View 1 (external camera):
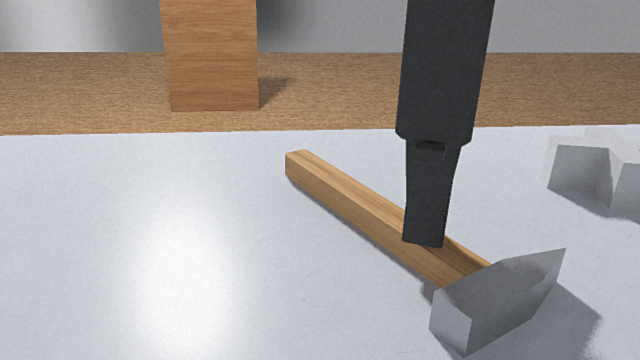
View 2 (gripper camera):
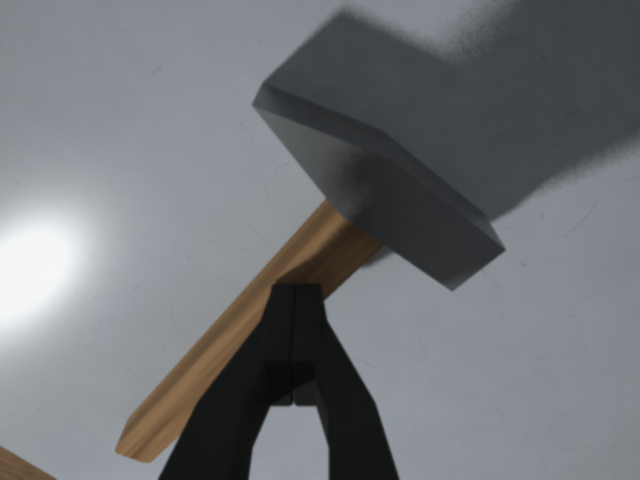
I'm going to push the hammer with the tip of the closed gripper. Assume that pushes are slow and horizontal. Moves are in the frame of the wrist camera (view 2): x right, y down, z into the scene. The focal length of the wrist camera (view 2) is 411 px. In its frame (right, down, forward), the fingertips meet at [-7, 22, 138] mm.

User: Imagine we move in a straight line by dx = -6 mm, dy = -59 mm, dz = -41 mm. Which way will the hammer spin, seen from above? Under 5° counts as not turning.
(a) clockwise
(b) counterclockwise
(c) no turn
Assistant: a

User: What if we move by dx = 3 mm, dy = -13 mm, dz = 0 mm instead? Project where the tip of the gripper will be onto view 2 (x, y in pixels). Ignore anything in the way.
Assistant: [307, 268]

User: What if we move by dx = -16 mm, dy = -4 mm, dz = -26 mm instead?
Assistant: [234, 306]

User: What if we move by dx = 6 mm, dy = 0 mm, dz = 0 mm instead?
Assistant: [314, 305]

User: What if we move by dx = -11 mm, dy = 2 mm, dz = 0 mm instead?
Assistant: [264, 312]

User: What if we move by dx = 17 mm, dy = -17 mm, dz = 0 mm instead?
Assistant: [348, 256]
